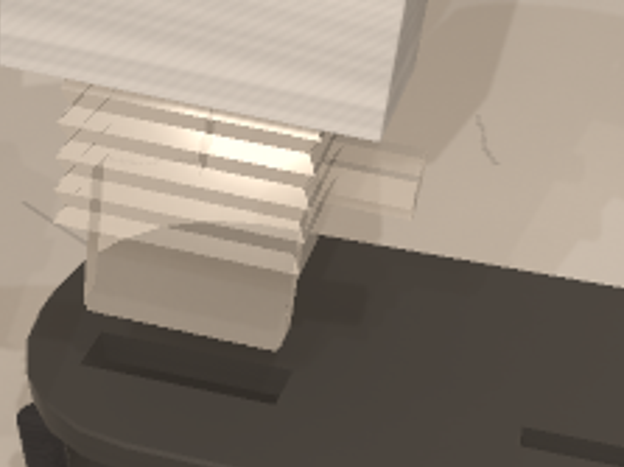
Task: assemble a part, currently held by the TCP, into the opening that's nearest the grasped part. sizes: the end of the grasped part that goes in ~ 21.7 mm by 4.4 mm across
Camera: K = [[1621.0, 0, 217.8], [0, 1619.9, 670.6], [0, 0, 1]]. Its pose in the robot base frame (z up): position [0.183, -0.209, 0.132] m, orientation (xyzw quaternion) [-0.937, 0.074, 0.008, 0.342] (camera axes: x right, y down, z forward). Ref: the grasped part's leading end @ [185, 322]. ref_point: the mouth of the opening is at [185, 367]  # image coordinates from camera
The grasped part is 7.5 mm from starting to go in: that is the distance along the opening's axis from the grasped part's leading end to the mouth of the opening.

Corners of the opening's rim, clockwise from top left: [101, 331], [293, 370], [274, 405], [79, 364]
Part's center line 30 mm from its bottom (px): [218, 36]
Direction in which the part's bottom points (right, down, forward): [-0.12, 0.77, 0.62]
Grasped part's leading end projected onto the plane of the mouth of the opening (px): [191, 377]
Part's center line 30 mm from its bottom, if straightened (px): [159, 61]
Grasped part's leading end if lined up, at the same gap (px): [180, 312]
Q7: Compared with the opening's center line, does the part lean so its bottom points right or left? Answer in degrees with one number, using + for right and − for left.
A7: -11
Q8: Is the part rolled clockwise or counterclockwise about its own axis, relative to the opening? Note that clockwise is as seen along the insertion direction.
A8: Counterclockwise
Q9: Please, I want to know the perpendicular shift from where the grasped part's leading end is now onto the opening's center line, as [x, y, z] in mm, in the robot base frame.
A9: [-0.4, 1.7, 0.0]
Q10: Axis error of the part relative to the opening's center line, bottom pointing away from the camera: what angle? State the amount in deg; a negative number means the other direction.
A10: -11
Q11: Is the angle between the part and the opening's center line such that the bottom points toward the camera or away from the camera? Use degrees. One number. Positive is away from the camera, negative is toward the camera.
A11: -11
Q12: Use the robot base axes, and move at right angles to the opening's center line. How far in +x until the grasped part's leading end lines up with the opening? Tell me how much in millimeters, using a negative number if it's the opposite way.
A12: -0.4
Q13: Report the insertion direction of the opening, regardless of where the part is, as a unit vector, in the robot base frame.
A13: [0.00, 0.00, -1.00]
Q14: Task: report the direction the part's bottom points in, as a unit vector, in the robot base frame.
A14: [-0.20, -0.17, -0.96]
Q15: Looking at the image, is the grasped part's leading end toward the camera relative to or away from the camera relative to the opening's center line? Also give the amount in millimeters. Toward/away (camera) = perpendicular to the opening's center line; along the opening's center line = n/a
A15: Toward, 1.7 mm
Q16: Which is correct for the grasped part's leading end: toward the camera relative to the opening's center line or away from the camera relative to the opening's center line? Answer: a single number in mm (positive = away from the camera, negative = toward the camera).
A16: -1.7
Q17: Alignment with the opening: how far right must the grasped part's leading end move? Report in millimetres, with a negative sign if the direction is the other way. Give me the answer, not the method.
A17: -0.5
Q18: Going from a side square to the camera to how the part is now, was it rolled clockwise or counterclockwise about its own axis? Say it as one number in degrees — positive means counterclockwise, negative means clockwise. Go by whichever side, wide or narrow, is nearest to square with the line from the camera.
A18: -11
